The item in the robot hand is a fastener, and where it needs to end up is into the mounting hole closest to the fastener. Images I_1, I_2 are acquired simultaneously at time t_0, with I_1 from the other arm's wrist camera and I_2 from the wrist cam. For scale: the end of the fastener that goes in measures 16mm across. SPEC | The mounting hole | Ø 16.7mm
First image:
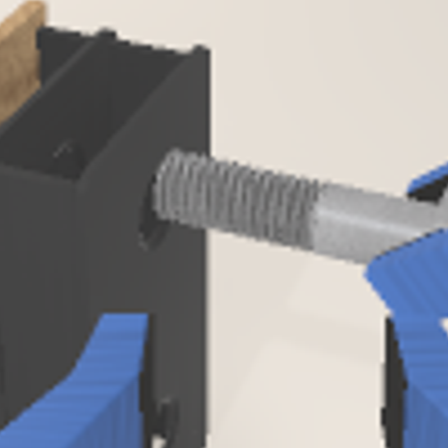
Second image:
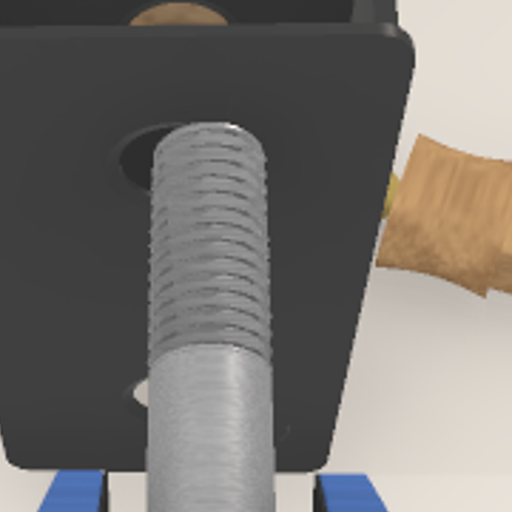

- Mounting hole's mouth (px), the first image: [159, 206]
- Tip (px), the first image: [167, 183]
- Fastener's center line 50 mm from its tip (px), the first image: [389, 233]
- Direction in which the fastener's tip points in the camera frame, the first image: [-0.92, -0.22, 0.34]
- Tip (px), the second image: [208, 155]
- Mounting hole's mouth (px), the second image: [177, 170]
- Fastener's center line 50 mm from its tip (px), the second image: [210, 481]
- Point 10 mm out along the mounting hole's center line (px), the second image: [176, 228]
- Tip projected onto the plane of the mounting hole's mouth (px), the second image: [208, 155]
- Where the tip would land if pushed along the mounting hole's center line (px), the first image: [166, 183]
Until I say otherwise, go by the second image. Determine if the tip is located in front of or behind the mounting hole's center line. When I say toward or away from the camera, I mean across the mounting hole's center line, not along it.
In front
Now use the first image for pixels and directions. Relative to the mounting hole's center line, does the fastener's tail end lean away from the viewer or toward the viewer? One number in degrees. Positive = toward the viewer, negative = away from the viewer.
0
